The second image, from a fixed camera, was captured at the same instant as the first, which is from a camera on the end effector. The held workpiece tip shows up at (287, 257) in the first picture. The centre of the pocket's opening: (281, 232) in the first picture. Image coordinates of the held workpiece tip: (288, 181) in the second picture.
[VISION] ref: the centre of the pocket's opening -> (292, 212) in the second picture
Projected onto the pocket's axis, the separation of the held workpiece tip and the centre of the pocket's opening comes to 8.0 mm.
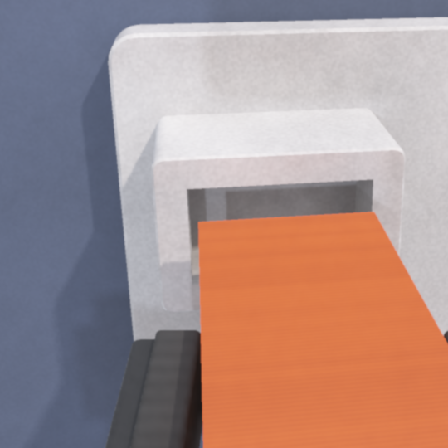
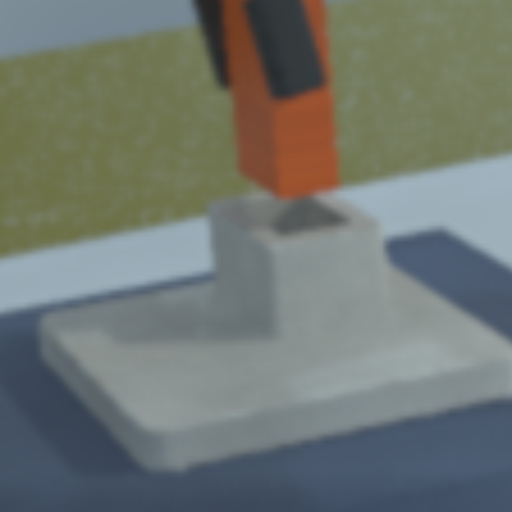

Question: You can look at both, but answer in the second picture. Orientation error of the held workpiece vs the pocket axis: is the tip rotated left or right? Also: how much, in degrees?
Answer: 0°
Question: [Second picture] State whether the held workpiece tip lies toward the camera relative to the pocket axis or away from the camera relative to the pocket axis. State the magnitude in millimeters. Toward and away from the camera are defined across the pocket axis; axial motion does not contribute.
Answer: Toward, 0.1 mm
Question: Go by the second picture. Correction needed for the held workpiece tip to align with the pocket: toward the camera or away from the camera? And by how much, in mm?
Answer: Away, 0.1 mm
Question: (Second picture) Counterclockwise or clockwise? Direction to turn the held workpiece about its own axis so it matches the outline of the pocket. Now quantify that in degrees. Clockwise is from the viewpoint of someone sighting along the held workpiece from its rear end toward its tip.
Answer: 0°
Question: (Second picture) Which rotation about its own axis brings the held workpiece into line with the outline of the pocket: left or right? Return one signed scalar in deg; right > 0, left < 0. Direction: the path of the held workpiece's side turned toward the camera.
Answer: 0
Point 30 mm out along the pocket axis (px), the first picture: (308, 333)
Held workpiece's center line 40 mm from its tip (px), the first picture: (332, 431)
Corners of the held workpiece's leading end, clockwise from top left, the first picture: (198, 221), (374, 211), (370, 290), (202, 302)
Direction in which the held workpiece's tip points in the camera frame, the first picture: [-0.13, -0.35, 0.93]
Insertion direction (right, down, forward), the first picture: [-0.13, -0.35, 0.93]
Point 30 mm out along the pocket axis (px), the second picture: (282, 92)
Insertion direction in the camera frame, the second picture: [0.08, 0.96, 0.27]
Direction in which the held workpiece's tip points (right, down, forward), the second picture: [0.08, 0.96, 0.27]
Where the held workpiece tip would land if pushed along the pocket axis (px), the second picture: (291, 213)
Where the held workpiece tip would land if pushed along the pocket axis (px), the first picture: (281, 235)
